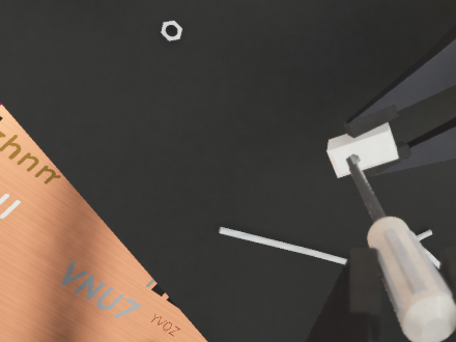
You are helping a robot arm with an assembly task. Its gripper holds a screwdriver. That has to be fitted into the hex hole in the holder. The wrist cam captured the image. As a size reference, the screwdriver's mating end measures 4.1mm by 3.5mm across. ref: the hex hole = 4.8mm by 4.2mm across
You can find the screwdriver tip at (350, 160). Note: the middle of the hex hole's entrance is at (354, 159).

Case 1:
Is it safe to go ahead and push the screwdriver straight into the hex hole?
No. Tilt the screwdriver's tail end 10° left and 4° away from the camera, pivoting on its leading end. Roll it 8° counterclockwise, as seen from its tail end. Shift the screwdriver 1.6 mm right and 4.1 mm away from the camera. Then slide it straight in.

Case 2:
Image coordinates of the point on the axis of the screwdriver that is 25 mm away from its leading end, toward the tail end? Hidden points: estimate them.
(362, 183)

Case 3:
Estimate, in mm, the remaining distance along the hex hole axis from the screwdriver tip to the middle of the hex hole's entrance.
11.1 mm

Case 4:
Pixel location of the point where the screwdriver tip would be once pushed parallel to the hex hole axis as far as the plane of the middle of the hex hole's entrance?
(350, 150)
